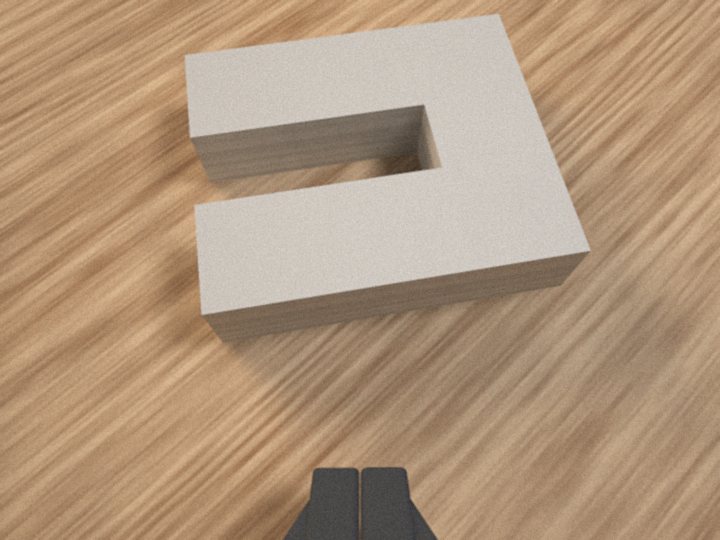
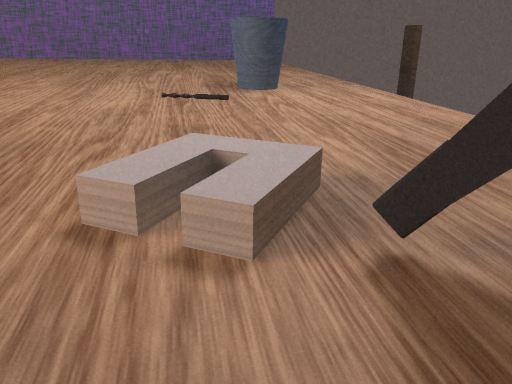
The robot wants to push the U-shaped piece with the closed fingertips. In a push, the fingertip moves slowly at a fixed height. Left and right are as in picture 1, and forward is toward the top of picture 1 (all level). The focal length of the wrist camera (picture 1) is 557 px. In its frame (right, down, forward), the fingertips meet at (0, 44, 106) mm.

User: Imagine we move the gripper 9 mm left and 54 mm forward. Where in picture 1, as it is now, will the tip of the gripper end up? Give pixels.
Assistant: (319, 243)

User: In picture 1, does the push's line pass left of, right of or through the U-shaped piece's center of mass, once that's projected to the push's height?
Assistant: Left of it

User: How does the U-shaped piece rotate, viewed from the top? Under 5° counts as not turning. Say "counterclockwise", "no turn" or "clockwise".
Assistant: clockwise
